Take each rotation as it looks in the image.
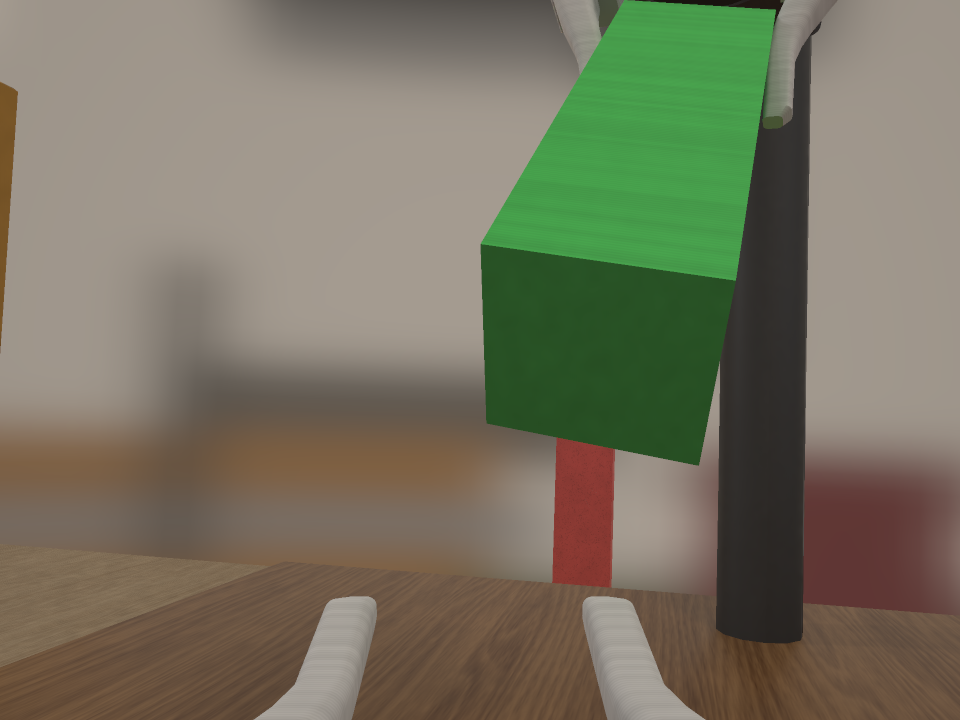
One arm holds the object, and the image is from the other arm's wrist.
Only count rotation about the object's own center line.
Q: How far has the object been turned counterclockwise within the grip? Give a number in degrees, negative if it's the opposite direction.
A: -12
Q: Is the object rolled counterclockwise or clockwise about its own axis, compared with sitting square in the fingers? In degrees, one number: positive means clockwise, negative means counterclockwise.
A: +12
